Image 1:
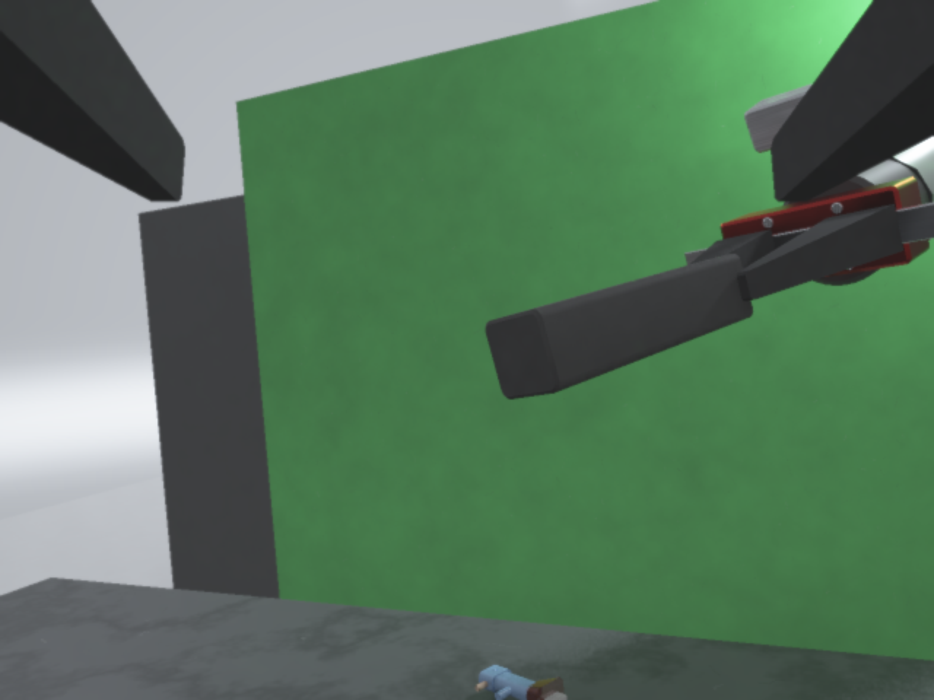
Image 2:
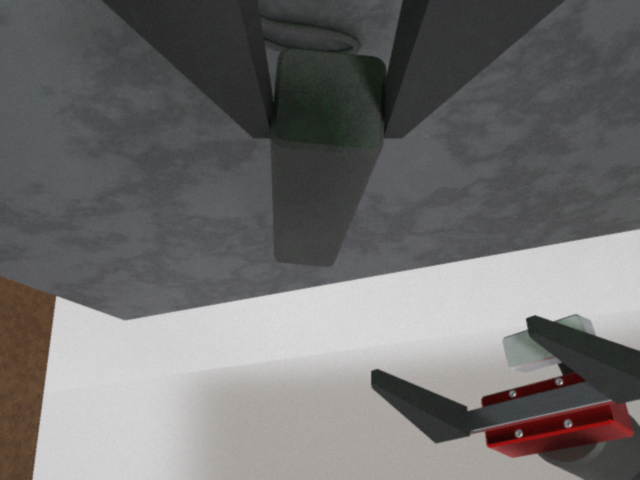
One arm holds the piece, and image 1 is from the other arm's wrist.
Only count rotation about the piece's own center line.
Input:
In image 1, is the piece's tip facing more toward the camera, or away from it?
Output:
toward
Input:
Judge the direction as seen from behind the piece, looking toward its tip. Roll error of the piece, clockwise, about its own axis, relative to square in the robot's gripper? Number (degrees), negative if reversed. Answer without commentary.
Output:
4
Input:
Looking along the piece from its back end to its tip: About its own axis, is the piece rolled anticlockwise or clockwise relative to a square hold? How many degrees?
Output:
4 deg clockwise
